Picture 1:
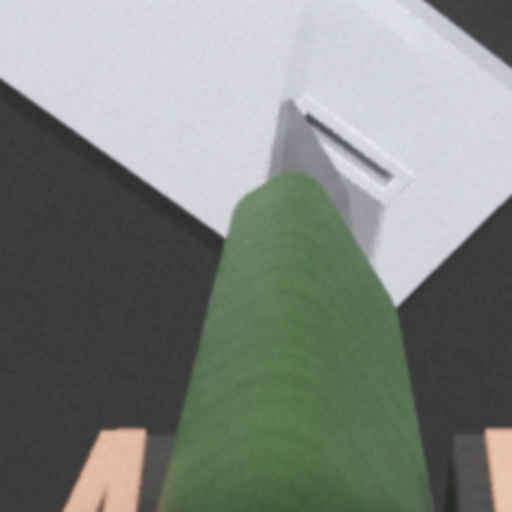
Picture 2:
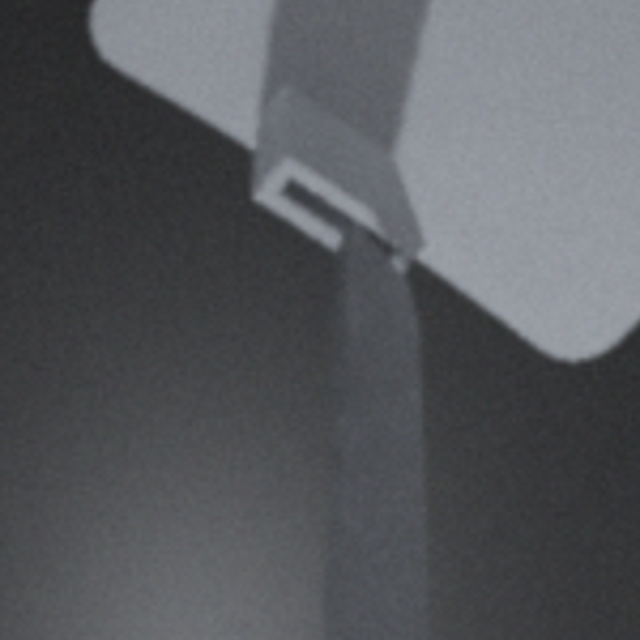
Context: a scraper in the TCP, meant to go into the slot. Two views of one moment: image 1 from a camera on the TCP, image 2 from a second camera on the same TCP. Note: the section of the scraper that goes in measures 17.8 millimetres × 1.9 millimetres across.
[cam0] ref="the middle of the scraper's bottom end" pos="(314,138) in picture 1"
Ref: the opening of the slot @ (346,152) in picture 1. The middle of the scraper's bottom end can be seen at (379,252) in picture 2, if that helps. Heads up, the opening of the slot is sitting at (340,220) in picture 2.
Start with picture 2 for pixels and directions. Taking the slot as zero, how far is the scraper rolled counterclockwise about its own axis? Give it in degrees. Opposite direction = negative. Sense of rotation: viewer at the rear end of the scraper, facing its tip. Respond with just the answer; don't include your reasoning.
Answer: -19

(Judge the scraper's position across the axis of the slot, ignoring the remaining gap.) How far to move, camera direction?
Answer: 5 mm toward the camera.

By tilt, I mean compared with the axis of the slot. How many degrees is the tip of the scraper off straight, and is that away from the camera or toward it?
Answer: 17°, toward the camera

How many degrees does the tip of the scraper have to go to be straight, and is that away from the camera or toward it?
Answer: 17°, away from the camera
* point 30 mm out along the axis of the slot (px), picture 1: (334,255)
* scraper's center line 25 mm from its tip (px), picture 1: (314,172)
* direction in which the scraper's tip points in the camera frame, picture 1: [0.00, -0.05, 1.00]
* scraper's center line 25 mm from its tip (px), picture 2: (379,374)
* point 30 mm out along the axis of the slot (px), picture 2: (353,301)
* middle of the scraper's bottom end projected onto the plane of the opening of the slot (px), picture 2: (377,245)
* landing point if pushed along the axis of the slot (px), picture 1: (315,130)

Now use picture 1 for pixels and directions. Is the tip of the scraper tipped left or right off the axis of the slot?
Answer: left

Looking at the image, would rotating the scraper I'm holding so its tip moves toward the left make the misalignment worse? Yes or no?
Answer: Yes
